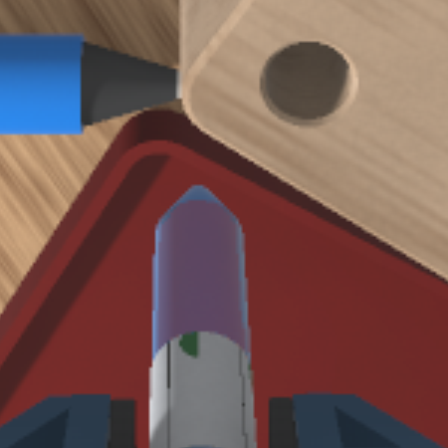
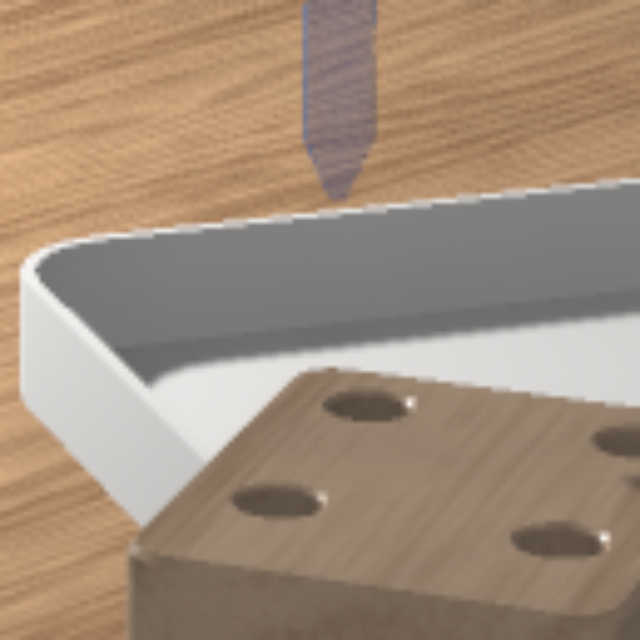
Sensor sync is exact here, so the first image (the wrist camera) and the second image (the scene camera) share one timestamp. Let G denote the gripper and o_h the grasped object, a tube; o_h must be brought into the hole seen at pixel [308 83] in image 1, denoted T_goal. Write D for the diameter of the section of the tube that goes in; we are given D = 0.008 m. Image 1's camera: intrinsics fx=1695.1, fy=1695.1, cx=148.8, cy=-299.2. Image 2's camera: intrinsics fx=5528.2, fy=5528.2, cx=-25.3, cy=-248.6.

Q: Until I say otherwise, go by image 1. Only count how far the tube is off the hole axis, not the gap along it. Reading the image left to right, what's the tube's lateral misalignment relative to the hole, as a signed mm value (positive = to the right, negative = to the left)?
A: -11.9 mm
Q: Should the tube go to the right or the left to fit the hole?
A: It should go to the right.
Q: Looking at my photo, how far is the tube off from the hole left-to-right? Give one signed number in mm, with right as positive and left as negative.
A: -11.9 mm
